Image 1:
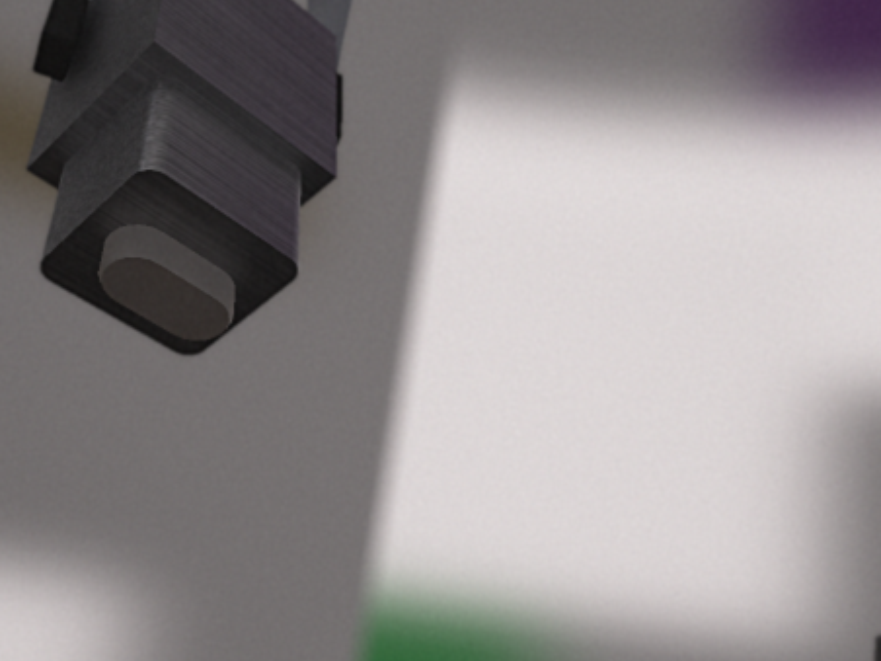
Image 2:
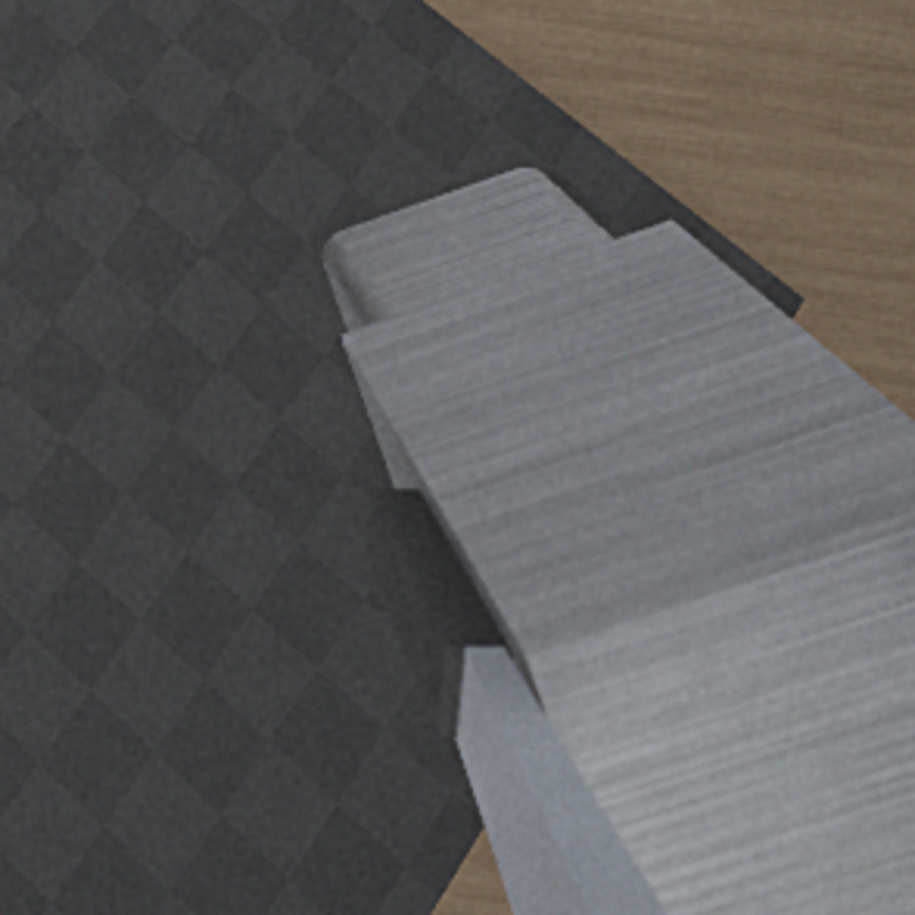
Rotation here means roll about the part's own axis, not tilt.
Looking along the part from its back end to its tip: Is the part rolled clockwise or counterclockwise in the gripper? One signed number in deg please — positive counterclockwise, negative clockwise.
22
